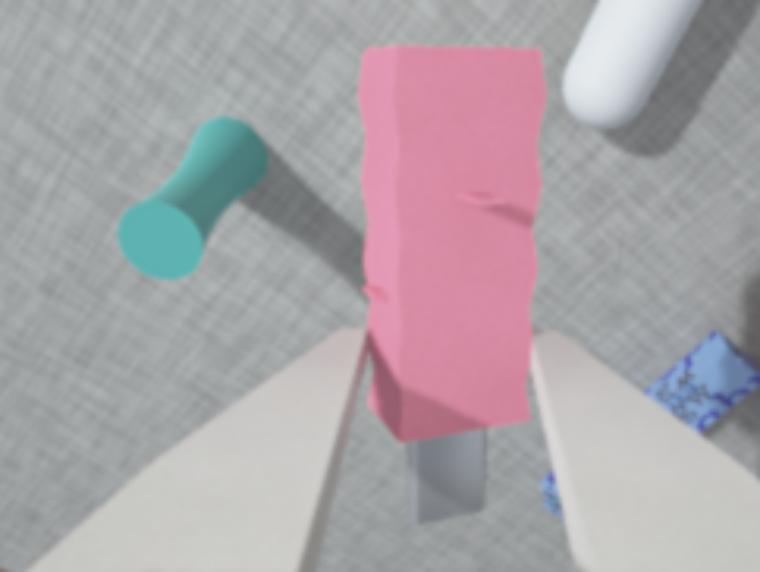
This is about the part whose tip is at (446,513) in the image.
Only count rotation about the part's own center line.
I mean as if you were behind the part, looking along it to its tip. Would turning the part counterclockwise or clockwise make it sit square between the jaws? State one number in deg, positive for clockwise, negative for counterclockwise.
+23
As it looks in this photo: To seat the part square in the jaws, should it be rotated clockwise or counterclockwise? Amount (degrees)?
23 deg clockwise
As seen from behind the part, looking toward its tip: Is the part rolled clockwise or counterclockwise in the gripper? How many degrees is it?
23 deg counterclockwise
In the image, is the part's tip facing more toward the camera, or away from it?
Away
